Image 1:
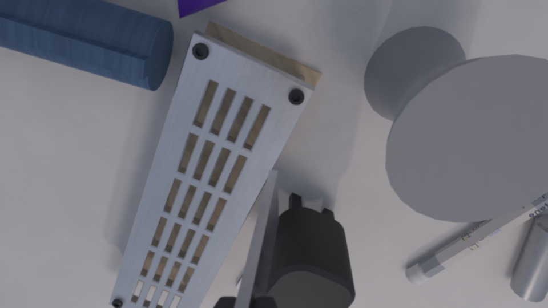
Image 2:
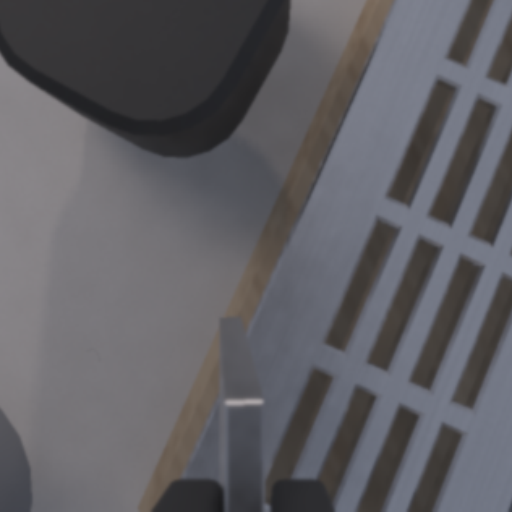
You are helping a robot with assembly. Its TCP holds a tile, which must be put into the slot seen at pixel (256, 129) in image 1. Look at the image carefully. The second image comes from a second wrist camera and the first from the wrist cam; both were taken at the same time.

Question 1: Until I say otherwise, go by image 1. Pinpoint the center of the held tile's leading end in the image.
(274, 195)
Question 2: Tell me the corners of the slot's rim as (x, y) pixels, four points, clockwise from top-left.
(262, 105), (270, 108), (250, 151), (242, 148)
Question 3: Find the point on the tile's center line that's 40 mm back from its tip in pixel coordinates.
(256, 281)
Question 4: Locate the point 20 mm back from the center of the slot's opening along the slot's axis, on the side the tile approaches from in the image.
(247, 150)
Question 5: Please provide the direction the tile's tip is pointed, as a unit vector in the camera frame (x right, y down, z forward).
[0.12, -0.47, 0.88]
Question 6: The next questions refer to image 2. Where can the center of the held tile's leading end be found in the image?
(230, 400)
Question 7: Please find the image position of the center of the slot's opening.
(296, 438)
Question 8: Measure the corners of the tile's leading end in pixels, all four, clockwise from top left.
(219, 317), (241, 316), (242, 486), (219, 487)
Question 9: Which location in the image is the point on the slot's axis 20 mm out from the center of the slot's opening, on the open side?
(308, 469)
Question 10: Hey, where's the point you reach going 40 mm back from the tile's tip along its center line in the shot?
(238, 480)
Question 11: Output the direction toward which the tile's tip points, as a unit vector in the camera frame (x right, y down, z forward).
[-0.12, 0.14, 0.98]
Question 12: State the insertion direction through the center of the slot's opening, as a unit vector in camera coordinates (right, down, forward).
[-0.12, 0.14, 0.98]
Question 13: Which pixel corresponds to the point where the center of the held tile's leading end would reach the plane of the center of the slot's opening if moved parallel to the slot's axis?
(226, 364)
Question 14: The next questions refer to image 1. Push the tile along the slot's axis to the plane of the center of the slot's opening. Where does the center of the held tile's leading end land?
(282, 155)
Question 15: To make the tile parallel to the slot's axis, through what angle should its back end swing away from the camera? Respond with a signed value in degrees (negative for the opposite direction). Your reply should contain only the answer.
0
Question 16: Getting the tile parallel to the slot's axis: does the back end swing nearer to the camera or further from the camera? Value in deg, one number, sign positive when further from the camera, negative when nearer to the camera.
0
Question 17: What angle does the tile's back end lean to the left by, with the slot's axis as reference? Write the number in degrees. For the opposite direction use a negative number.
0
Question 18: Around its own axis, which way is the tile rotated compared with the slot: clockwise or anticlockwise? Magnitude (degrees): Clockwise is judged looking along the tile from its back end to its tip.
anticlockwise, 25 degrees
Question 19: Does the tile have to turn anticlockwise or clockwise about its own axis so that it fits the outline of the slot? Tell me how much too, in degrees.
clockwise, 25 degrees
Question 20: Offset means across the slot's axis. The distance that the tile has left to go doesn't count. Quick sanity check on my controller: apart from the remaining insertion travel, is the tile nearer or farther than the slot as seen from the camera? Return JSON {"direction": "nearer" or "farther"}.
{"direction": "farther"}
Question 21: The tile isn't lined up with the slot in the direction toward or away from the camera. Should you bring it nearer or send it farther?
Nearer
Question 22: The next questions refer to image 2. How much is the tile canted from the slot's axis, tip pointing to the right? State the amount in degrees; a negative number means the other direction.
0
